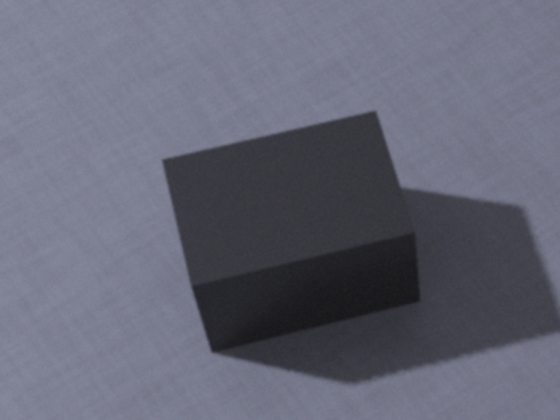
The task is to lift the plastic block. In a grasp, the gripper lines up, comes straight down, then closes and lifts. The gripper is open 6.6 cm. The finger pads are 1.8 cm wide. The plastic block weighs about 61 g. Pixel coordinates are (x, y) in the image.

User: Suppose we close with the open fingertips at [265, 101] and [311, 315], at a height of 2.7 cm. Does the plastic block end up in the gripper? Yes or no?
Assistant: Yes
